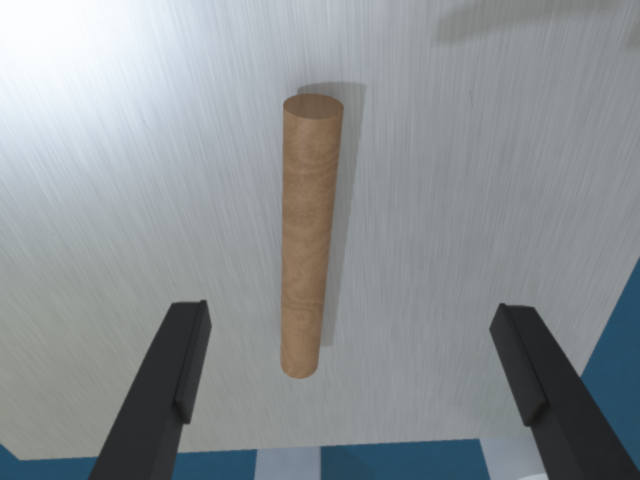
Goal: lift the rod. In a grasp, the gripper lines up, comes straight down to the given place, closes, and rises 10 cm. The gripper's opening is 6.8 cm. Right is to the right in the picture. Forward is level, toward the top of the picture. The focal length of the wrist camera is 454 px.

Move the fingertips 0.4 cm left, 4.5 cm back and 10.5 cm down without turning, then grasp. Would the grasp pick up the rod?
No.

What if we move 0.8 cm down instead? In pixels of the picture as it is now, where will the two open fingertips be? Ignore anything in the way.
(215, 288) and (484, 291)

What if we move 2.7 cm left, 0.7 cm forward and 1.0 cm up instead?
(70, 325) and (391, 328)
